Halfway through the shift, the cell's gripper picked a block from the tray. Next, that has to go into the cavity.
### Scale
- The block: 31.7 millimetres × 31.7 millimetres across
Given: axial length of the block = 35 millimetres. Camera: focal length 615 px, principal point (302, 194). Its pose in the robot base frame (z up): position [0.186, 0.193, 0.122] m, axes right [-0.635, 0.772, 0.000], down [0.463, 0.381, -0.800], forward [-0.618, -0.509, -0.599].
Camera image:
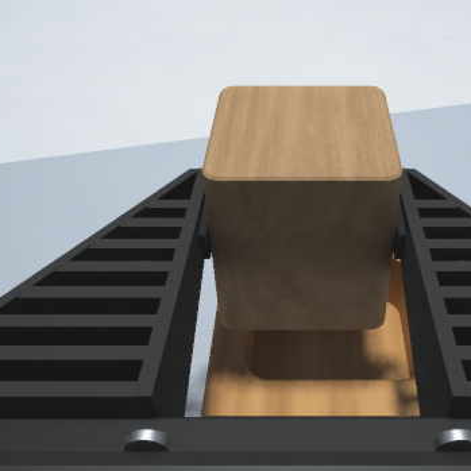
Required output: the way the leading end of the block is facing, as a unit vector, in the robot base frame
[0.00, 0.00, -1.00]

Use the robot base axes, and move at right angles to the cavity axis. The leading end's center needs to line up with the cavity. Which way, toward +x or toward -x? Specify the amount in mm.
-x, 5.7 mm

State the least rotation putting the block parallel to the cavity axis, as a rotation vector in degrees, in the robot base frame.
[0, 0, 0]

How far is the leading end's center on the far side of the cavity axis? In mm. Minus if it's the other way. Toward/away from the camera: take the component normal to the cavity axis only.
-2.3

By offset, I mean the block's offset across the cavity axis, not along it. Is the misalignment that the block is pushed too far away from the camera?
No

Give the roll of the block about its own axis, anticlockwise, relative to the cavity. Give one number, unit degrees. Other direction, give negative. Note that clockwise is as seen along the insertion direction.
0

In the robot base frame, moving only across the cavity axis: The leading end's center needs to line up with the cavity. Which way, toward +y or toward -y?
+y
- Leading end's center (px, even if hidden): (302, 272)
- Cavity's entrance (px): (331, 307)
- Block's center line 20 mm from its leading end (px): (302, 195)
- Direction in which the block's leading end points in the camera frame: [0.00, 0.80, 0.60]
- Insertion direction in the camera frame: [0.00, 0.80, 0.60]
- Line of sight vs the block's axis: 46°
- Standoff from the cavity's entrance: 12.8 mm
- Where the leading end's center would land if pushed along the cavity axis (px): (302, 314)
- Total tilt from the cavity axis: 0°
